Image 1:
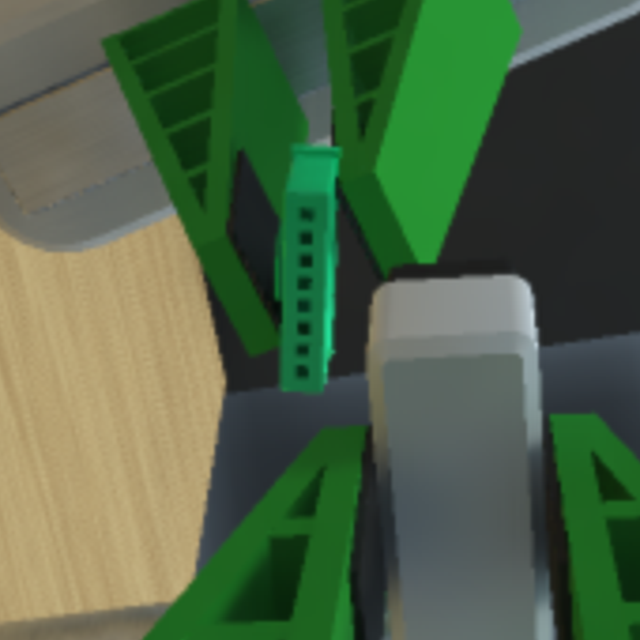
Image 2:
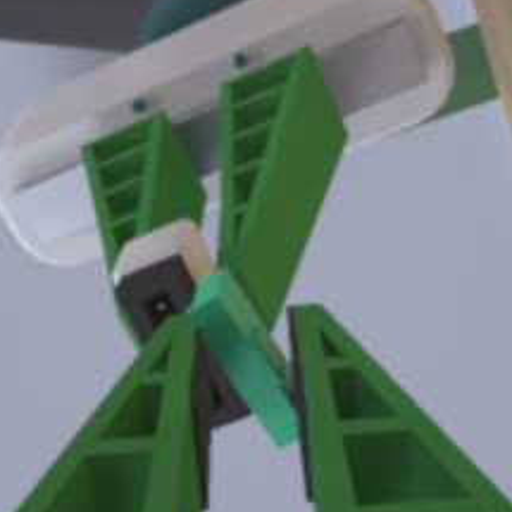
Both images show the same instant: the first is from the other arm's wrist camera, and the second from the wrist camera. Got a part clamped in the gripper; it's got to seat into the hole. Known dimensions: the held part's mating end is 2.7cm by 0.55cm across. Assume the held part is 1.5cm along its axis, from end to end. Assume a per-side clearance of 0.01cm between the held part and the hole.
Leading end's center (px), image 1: [304, 294]
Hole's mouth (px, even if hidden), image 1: [460, 403]
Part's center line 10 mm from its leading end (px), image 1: [310, 263]
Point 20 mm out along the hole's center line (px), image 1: [459, 329]
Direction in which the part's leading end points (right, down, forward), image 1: [-0.01, 0.38, -0.92]
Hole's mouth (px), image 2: [184, 355]
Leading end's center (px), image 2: [253, 334]
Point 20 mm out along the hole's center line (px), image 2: [172, 406]
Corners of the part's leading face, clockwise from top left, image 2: [198, 280], [225, 265], [306, 387], [279, 401]
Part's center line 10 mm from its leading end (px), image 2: [250, 361]
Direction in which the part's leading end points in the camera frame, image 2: [0.06, -0.35, 0.93]
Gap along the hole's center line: 18.5 mm
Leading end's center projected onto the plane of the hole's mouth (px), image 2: [257, 292]
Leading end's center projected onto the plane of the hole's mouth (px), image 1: [291, 361]
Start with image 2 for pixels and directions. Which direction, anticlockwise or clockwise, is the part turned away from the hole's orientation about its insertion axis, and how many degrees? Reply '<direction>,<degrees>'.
anticlockwise,7
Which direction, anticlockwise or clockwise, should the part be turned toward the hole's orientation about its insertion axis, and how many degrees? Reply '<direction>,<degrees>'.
clockwise,7
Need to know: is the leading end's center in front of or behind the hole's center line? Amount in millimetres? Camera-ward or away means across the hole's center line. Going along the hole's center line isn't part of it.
In front, 15.7 mm
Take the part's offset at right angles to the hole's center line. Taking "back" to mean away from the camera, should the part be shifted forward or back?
back
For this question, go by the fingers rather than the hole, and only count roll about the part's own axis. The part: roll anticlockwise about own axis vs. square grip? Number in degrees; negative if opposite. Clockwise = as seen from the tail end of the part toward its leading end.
27
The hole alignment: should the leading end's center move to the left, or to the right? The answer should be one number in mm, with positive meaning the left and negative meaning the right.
11.9
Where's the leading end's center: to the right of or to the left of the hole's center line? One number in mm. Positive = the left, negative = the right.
-11.9
